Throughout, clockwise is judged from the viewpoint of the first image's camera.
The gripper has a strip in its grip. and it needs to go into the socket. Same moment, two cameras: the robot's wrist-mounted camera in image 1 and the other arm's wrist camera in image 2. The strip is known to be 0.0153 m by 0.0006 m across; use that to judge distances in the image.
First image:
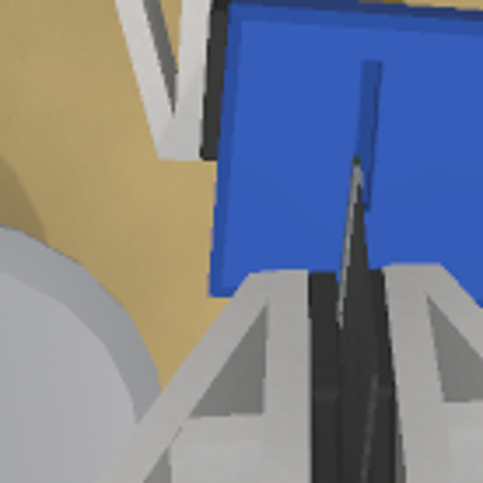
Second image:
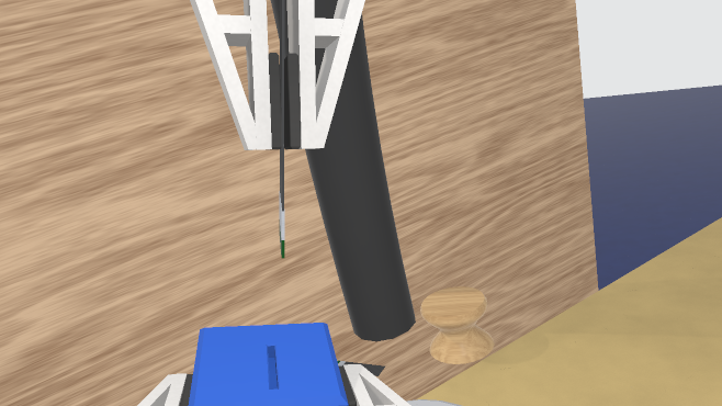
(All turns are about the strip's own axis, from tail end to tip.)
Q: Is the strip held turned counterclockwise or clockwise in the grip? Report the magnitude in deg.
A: 7° clockwise
